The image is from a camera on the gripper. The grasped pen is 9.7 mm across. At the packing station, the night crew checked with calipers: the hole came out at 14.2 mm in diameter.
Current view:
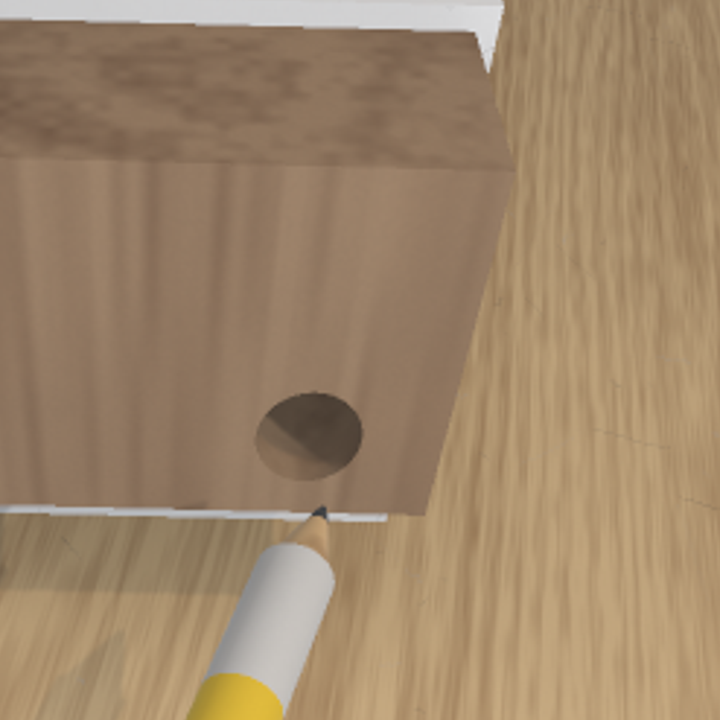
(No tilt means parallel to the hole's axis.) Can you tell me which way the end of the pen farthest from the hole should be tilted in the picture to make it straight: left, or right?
Right
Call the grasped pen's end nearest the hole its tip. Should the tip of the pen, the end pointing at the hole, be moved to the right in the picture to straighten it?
No
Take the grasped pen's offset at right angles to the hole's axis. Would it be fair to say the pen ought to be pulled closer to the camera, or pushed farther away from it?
pushed
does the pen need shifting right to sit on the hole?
no
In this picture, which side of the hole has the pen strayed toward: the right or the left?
It has strayed toward the right.
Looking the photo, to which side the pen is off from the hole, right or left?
Right
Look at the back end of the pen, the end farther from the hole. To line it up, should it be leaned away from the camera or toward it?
Away
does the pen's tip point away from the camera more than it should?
yes
